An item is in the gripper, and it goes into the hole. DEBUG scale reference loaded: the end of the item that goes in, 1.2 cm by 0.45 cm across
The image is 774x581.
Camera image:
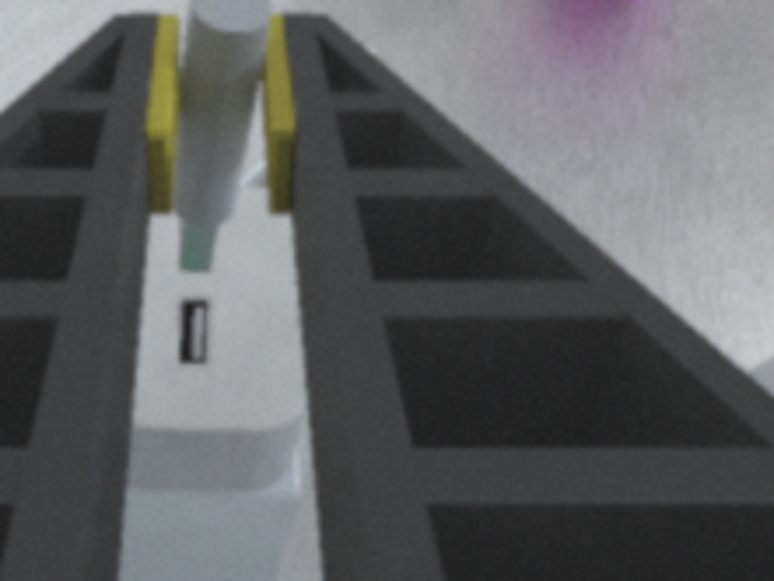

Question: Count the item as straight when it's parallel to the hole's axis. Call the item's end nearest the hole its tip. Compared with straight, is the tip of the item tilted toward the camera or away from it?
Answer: The tip is tilted 4° toward the camera.
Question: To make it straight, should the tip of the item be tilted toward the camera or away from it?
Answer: The tip should be tilted 4° away from the camera.
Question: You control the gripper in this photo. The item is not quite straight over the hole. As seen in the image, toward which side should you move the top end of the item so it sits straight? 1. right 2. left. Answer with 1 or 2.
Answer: 2
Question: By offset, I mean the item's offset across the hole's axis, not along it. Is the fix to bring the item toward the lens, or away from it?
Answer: Away from the lens, 7.8 mm.
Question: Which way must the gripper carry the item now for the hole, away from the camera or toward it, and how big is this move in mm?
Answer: Away from the camera, 7.8 mm.
